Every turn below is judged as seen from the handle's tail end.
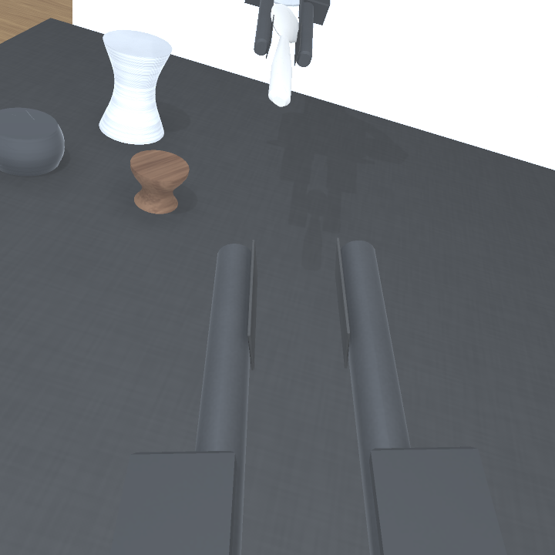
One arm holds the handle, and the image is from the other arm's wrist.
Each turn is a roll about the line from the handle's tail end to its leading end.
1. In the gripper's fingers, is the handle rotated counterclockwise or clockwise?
Counterclockwise
